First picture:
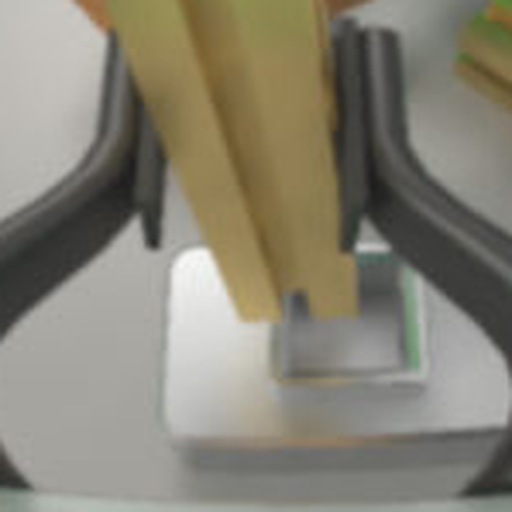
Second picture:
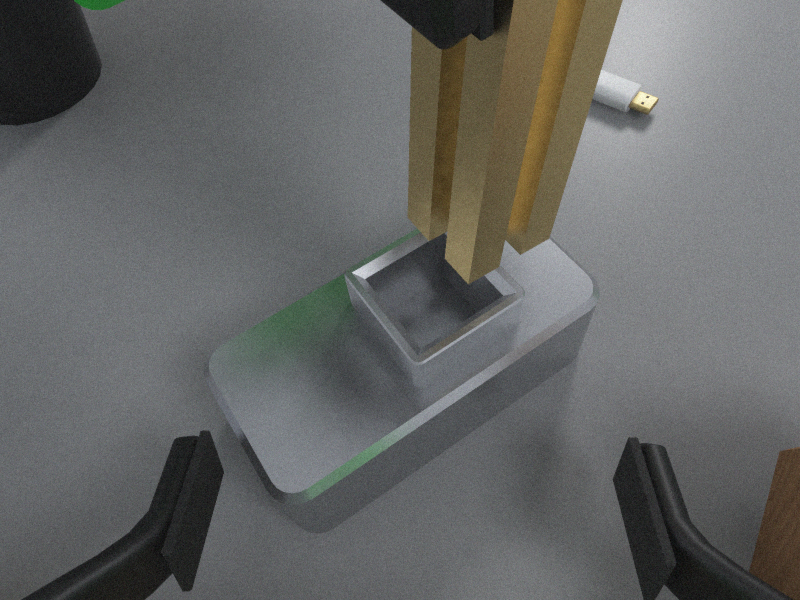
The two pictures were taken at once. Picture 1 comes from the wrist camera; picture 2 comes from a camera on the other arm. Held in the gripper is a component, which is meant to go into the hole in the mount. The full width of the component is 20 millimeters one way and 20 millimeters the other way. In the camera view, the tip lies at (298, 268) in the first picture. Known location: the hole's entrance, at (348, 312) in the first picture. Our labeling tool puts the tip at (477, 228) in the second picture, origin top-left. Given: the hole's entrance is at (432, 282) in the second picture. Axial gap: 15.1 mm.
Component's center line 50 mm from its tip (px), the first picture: (261, 128)
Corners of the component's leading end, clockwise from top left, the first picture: (242, 221), (353, 214), (357, 317), (240, 322)
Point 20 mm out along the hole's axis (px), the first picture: (352, 273)
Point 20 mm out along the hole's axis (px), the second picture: (429, 224)
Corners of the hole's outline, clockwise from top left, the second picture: (363, 274), (443, 227), (503, 290), (420, 344)
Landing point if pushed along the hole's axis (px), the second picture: (475, 271)
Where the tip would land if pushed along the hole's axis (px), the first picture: (299, 298)

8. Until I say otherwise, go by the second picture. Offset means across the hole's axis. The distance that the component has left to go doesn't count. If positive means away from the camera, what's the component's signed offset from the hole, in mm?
+2.9 mm

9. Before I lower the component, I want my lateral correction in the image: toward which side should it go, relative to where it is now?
The left.

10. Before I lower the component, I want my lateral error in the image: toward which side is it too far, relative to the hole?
The right.

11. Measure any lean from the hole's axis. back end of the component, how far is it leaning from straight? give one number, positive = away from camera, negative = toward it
+3°

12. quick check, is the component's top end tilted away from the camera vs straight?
yes

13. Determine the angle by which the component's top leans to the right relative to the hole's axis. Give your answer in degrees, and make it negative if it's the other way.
4

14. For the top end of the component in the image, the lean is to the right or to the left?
right

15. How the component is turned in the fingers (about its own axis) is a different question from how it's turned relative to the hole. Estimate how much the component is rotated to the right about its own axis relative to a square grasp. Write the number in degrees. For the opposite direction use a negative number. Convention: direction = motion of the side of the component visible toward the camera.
0
